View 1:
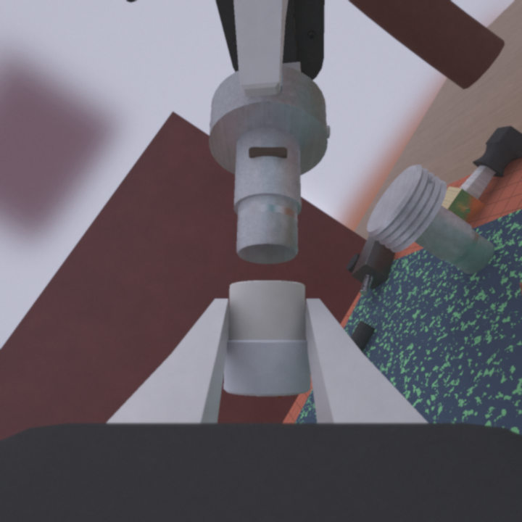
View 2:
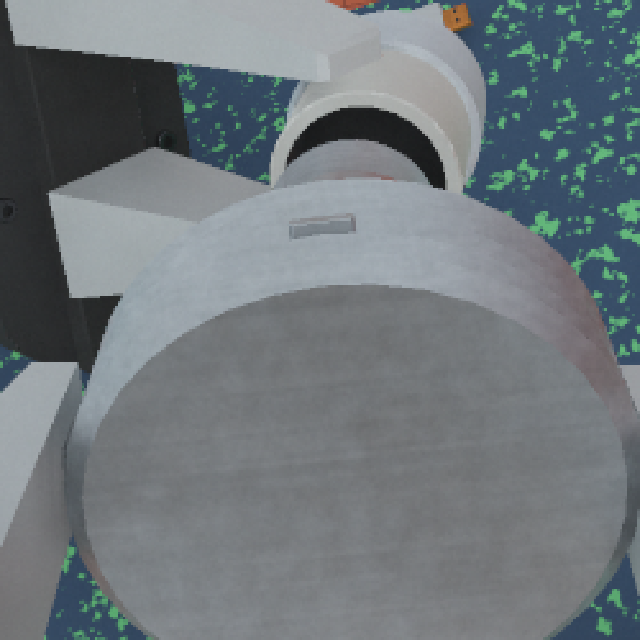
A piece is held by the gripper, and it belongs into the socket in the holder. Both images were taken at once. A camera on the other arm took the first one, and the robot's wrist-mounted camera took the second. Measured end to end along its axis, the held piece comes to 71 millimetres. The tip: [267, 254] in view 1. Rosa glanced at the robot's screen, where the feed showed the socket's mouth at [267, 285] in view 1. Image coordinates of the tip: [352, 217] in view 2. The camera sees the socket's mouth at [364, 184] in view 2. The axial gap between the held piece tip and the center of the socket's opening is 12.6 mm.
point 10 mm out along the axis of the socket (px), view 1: [267, 260]
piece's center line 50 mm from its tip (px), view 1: [268, 149]
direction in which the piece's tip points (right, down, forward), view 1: [-0.01, 0.94, -0.33]
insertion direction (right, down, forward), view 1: [0.00, 0.98, -0.19]
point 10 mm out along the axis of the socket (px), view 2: [355, 210]
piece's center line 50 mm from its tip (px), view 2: [353, 395]
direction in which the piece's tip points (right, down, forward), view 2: [0.01, -0.40, 0.92]
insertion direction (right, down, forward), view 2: [0.16, -0.40, 0.90]
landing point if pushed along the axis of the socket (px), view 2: [364, 184]
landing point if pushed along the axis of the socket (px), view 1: [267, 285]
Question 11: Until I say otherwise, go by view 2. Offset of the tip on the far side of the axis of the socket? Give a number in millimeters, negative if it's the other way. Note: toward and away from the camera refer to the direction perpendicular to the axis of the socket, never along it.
0.0
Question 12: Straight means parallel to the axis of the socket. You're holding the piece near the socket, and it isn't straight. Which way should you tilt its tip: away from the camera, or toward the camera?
toward
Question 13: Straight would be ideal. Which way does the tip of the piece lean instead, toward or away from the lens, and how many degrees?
Away from the lens, 3°
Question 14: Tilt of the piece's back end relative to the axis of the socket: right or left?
right
